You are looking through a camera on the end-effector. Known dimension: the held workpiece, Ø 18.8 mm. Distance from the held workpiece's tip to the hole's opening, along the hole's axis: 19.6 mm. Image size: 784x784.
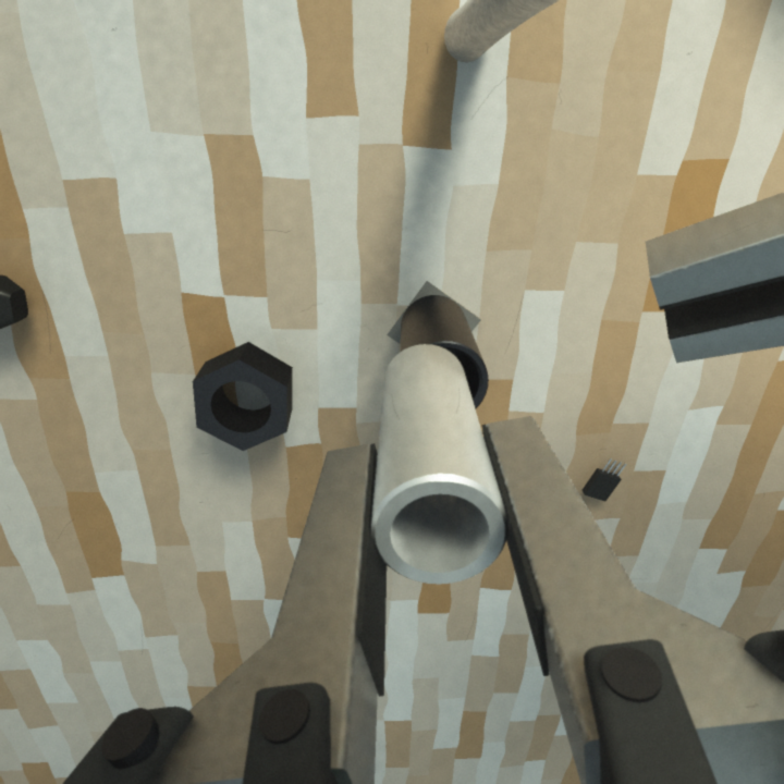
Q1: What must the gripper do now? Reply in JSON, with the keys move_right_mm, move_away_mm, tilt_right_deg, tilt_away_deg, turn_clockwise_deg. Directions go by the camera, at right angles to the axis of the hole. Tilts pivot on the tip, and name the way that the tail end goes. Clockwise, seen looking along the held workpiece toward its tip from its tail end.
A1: {"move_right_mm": 4.8, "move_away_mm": 9.5, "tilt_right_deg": 0, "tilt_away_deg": 0, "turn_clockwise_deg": 0}
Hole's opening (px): (444, 383)
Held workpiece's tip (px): (424, 382)
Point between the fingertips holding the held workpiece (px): (433, 460)
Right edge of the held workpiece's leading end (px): (465, 376)
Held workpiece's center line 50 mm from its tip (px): (438, 521)
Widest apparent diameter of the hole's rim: 72 px
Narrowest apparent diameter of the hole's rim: 65 px
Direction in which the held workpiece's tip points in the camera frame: [0.02, -0.41, 0.91]
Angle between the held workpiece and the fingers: 3°
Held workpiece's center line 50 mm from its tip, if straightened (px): (438, 521)
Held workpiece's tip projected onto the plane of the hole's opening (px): (421, 354)
